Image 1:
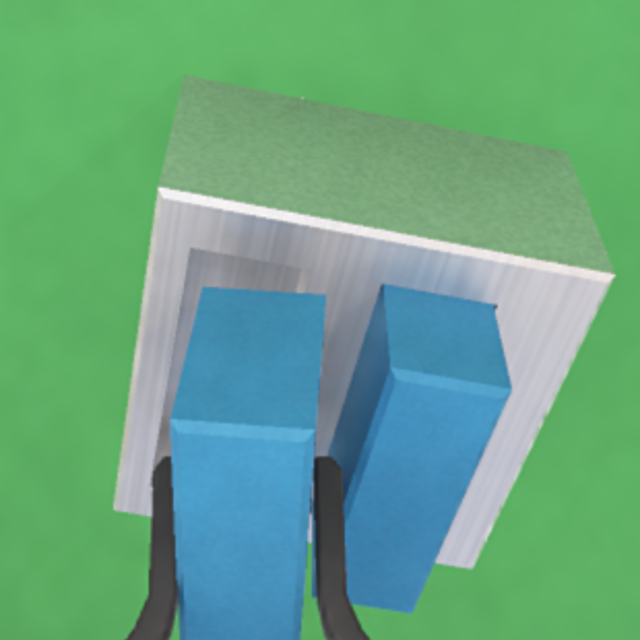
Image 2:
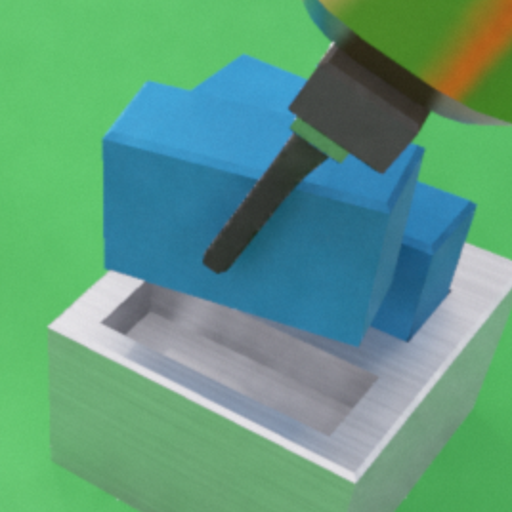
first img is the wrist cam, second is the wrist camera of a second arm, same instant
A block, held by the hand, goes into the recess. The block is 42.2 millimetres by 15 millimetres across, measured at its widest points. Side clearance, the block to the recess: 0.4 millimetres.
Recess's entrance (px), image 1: [222, 387]
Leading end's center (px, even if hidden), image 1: [261, 421]
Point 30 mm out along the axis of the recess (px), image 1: [207, 538]
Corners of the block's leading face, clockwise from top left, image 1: [211, 289], [318, 296], [302, 531], [213, 524]
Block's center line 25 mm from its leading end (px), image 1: [241, 554]
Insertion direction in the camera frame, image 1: [0.05, -0.67, 0.74]
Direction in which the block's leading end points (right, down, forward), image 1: [0.10, -0.66, 0.74]
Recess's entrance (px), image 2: [235, 349]
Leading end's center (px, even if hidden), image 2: [243, 280]
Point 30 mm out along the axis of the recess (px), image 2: [257, 199]
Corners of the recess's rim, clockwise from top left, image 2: [99, 323], [152, 272], [379, 376], [329, 436]
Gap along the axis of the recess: 10 mm
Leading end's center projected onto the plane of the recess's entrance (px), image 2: [237, 323]
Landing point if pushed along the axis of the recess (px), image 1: [263, 378]

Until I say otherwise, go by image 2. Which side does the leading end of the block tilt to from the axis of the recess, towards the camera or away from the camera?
Away

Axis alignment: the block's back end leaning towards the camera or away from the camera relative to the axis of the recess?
Towards

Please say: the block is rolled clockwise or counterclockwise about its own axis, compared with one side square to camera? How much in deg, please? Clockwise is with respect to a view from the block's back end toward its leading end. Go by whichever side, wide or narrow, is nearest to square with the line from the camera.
Clockwise, 18°

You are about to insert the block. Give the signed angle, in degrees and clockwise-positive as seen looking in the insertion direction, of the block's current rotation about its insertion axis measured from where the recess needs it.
-10°

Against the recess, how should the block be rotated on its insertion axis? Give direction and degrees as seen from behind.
Clockwise 10°

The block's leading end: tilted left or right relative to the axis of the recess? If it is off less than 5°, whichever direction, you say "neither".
neither

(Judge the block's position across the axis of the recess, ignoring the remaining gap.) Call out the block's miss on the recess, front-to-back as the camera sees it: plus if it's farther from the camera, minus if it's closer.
+6 mm

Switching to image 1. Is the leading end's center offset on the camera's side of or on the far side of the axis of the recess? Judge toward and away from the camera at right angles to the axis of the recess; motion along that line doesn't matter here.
Camera's side

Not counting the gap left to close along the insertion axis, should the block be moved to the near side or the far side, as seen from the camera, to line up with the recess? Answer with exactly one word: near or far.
far
